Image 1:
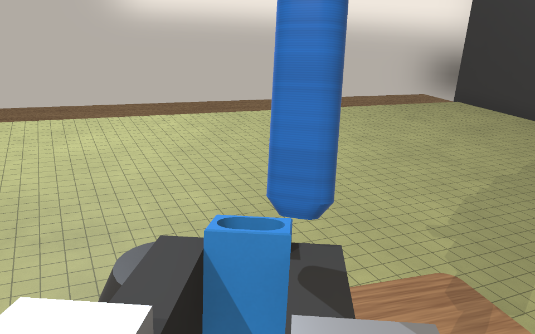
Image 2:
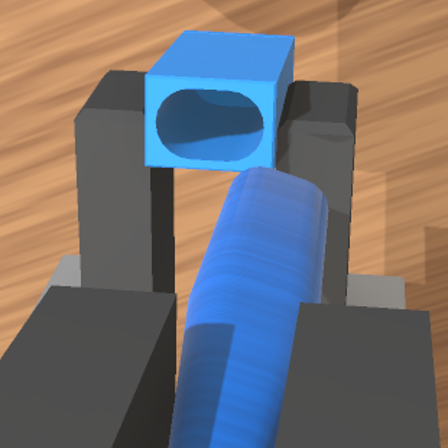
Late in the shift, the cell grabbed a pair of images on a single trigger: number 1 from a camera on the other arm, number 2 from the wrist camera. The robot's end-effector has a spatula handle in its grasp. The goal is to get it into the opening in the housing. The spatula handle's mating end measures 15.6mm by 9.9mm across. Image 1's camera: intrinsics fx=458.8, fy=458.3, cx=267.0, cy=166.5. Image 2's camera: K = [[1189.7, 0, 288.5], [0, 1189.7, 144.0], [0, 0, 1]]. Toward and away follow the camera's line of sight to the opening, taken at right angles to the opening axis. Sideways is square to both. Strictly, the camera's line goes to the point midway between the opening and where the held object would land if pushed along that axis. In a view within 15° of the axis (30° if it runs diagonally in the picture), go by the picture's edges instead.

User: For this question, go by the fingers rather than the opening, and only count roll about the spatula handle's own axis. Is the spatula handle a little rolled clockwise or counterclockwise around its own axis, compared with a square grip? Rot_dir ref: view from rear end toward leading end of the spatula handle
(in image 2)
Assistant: clockwise

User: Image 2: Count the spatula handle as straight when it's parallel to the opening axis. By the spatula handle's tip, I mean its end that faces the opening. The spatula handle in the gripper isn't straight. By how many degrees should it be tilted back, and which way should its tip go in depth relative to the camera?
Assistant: 1.7°, tip toward the camera

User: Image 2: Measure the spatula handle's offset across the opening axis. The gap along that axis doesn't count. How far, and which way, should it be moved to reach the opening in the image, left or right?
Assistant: 14.3 mm left

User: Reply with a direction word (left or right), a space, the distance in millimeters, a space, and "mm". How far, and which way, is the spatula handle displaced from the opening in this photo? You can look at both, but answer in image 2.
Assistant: right 14.3 mm

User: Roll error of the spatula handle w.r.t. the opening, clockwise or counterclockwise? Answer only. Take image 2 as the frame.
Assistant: clockwise

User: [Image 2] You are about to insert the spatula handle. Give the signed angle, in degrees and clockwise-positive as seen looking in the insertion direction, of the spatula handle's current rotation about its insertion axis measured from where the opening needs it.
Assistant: +16.2°

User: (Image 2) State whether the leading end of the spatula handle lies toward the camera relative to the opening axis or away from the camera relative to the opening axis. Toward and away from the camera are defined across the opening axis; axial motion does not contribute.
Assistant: away

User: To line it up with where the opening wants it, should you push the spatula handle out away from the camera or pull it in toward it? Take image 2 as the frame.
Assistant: Pull in

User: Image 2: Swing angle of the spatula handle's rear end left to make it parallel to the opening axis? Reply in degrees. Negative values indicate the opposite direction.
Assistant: +0.6
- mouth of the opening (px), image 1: (250, 223)
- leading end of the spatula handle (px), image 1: (298, 215)
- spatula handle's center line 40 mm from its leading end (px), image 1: (310, 36)
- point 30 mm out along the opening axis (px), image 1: (254, 103)
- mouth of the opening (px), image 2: (209, 125)
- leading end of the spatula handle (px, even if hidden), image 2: (279, 195)
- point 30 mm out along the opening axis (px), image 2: (177, 184)
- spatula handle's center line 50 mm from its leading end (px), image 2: (251, 324)
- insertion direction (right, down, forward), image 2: [0.08, -0.28, 0.96]
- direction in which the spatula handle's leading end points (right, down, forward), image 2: [0.06, -0.26, 0.97]
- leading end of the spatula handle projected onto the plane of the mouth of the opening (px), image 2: (282, 186)
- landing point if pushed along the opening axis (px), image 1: (297, 236)
